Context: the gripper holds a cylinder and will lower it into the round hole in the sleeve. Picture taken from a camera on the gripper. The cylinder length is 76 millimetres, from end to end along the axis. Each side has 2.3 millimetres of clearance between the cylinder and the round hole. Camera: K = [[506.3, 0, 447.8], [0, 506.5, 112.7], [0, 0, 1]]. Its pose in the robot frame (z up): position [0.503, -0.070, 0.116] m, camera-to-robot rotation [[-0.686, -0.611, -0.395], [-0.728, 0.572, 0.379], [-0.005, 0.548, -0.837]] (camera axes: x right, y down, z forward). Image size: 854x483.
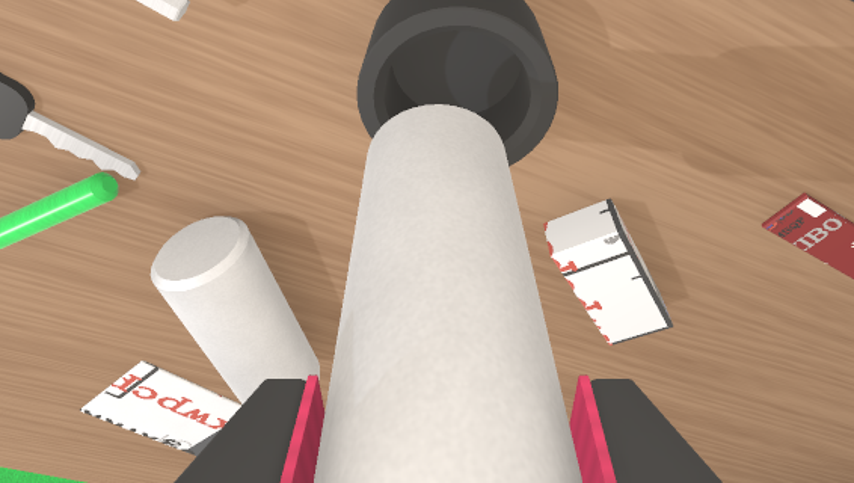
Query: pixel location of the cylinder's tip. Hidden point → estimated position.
(436, 158)

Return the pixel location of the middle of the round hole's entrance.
(457, 103)

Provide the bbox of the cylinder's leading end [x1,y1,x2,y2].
[377, 108, 494, 202]

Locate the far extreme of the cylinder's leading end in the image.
(436, 202)

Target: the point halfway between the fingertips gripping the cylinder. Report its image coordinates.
(448, 417)

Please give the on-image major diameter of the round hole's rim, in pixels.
149 px

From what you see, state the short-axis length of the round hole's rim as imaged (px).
126 px

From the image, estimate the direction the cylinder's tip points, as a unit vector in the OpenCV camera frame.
[-0.04, -0.52, 0.85]

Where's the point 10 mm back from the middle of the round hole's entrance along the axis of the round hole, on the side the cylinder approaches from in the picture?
(457, 129)

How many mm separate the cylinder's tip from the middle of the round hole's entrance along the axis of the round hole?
11.9 mm

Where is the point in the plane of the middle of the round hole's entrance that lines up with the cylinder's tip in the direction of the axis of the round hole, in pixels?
(437, 125)

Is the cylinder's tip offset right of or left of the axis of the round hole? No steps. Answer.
left

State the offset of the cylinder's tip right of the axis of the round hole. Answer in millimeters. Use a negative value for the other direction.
-4.3

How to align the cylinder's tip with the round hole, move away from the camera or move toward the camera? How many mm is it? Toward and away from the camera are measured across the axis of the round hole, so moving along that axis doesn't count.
toward, 6.0 mm

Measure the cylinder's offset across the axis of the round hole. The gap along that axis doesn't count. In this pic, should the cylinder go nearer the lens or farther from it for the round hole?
Nearer

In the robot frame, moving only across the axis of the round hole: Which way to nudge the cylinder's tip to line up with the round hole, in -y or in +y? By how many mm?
-y, 7.2 mm

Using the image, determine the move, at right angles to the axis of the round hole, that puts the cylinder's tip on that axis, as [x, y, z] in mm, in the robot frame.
[1.3, -7.2, 0.0]

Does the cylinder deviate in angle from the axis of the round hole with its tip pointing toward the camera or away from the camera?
away

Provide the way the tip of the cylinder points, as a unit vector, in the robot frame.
[0.01, 0.06, -1.00]

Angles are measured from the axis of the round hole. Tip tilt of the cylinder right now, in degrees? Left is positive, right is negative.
+2.6°

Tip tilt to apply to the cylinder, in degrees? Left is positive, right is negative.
-2.6°
